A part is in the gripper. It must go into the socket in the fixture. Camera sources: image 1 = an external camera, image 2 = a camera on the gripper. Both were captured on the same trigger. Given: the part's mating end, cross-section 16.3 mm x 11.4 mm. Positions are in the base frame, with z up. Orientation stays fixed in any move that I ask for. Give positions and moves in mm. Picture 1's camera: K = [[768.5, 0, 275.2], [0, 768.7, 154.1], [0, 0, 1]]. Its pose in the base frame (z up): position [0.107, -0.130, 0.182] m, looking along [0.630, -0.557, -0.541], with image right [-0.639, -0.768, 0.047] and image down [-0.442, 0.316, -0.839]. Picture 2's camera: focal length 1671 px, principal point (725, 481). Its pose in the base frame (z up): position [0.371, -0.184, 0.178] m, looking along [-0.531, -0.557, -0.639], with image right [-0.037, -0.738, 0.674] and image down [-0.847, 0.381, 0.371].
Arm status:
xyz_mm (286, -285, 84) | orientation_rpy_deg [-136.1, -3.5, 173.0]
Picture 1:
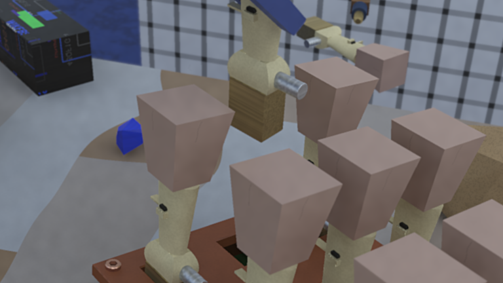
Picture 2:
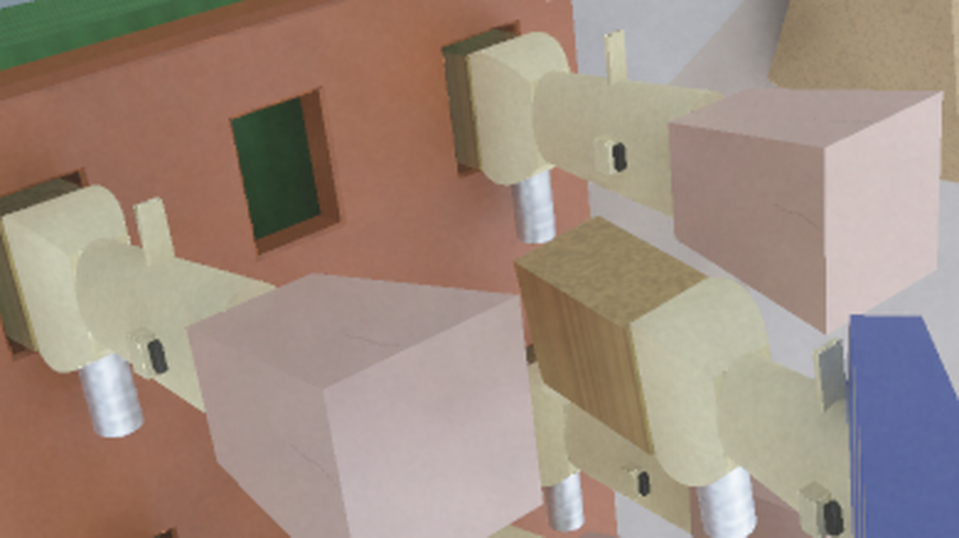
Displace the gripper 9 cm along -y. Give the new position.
(286, -375, 84)

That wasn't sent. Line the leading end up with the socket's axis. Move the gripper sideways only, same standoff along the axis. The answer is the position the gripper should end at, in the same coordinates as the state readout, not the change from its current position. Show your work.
Now at (286, -285, 84)
Move by (1, -4, 0)
x: 286 + 1 = 287
y: -285 - 4 = -289
z: 84 + 0 = 84
Answer: (287, -289, 84)
